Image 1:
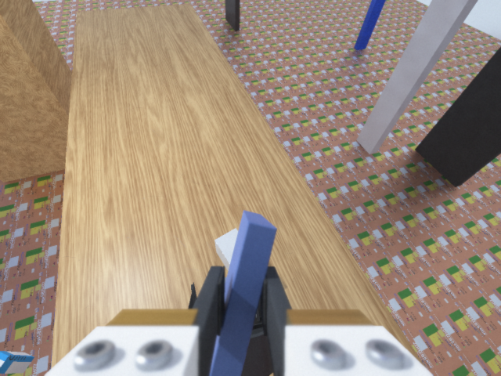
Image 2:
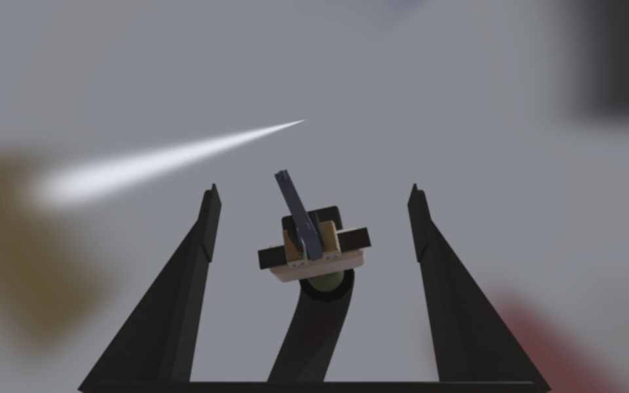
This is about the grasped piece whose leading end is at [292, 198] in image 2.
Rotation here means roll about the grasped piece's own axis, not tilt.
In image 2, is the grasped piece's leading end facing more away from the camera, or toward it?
Toward

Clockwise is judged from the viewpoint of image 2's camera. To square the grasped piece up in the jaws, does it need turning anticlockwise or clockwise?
Clockwise

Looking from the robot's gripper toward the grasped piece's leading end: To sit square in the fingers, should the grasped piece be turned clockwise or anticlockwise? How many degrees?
Anticlockwise, 13.4 deg
